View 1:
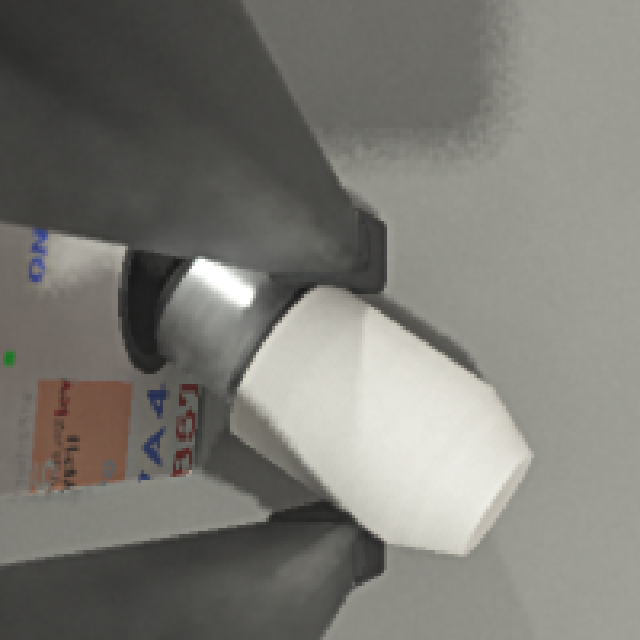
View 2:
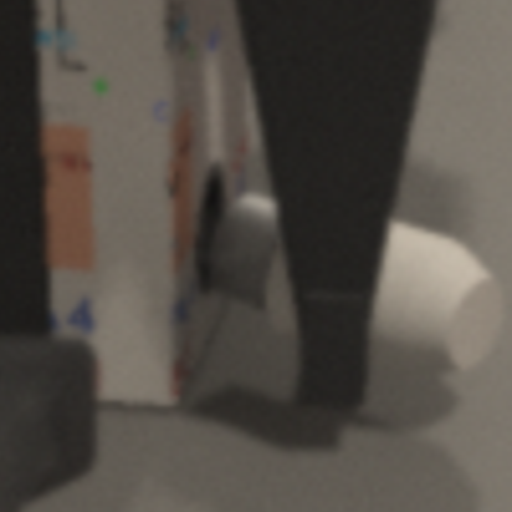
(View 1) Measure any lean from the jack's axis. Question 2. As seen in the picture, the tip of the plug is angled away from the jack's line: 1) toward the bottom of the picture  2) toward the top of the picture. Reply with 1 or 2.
2

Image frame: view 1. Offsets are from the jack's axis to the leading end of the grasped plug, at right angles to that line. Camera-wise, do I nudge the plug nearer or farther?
nearer

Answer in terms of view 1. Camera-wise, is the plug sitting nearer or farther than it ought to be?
farther

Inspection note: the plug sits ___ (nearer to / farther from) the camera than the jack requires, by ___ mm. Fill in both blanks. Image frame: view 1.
Farther from, 2 mm

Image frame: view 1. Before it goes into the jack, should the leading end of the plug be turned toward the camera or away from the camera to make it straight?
toward
